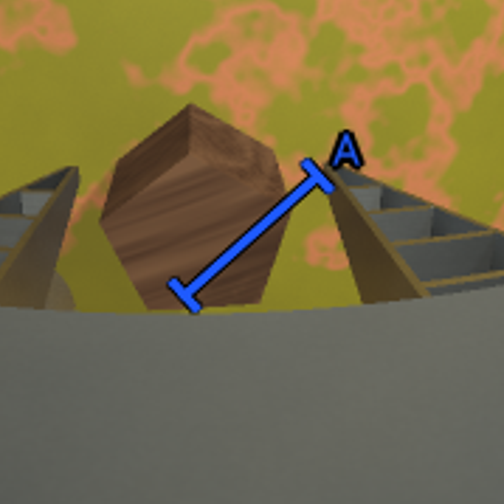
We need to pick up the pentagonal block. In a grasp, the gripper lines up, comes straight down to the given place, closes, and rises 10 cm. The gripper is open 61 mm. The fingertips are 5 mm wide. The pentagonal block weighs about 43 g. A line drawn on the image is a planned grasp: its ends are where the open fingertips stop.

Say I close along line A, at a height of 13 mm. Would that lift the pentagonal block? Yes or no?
No
